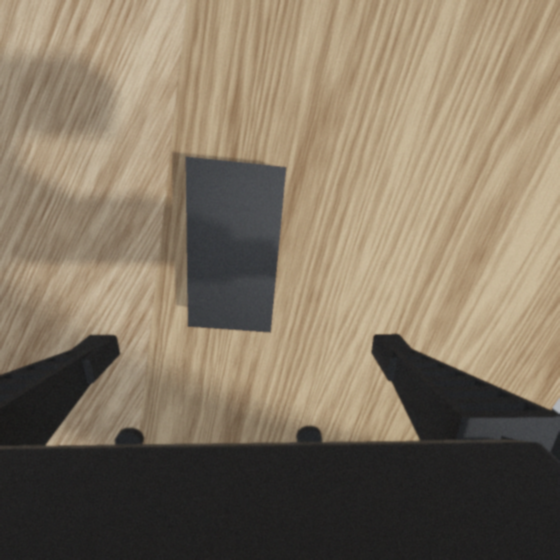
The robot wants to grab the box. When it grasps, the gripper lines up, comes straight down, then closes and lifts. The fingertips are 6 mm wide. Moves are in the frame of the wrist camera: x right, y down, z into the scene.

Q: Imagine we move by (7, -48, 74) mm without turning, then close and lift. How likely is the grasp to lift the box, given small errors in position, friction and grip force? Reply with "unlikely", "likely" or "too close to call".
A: too close to call
